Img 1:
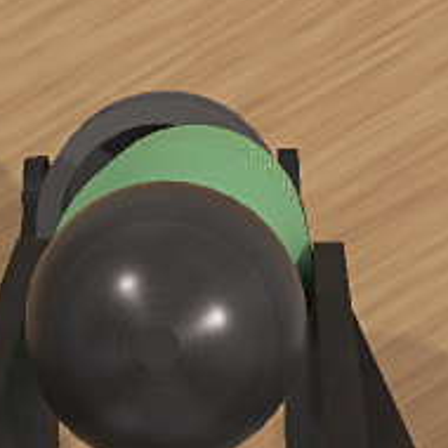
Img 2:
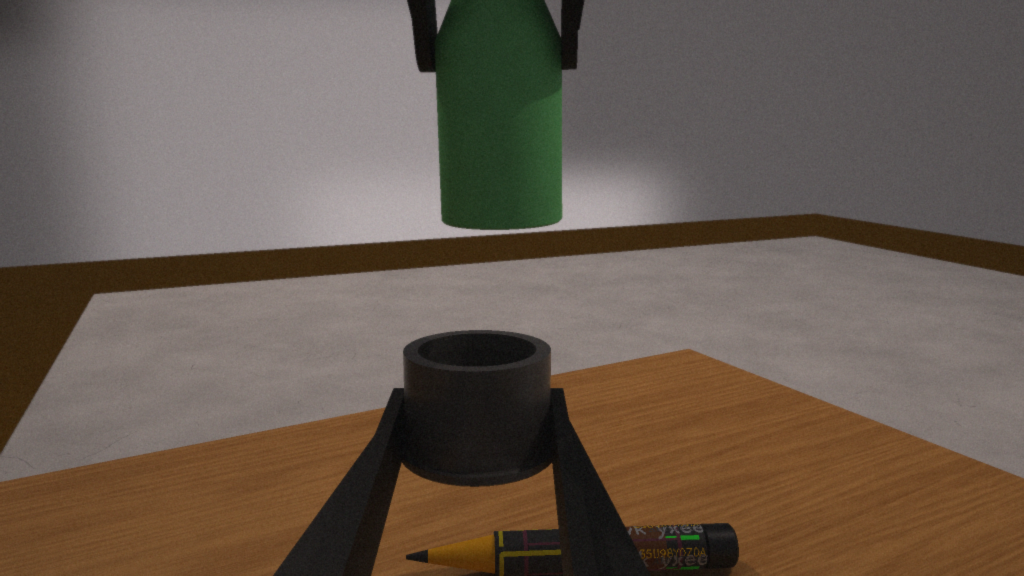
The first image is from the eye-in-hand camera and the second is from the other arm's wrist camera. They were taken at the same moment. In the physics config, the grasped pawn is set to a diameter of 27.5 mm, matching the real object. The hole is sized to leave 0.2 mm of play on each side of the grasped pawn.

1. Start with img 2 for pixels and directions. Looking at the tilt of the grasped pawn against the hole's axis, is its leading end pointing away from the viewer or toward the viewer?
Away
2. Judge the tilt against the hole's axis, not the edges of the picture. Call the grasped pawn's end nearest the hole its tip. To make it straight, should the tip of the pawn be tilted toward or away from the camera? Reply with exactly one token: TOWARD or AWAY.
TOWARD
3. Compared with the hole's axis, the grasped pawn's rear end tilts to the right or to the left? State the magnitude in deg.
1° left
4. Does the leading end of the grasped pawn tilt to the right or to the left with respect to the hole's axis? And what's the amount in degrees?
1° right
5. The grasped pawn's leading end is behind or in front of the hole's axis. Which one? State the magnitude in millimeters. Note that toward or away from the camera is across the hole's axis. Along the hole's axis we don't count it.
0 mm
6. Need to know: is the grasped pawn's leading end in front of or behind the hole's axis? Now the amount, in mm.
0 mm
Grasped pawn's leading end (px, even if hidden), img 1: [195, 235]
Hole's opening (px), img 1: [158, 222]
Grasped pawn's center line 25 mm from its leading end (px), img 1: [186, 261]
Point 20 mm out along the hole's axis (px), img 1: [151, 232]
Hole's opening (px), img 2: [477, 348]
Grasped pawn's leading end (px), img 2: [501, 220]
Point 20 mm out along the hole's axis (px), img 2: [476, 264]
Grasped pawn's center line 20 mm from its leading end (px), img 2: [500, 130]
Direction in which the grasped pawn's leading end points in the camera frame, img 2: [0.02, 0.97, 0.24]
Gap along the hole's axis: 30 mm
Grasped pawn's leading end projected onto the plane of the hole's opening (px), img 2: [502, 348]
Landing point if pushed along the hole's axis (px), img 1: [200, 219]
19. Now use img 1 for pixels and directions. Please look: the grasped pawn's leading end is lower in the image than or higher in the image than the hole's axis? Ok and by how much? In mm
0 mm
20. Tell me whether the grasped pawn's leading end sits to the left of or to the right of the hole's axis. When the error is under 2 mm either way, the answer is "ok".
Right
